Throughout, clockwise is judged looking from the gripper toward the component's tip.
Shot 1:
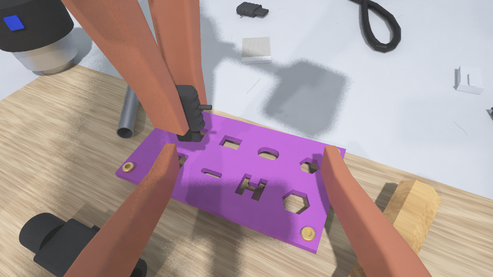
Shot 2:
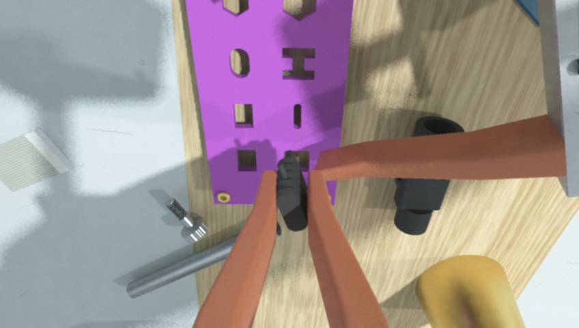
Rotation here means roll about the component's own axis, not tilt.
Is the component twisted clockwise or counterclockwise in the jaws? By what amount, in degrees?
Counterclockwise, 18°
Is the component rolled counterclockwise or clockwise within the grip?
Counterclockwise
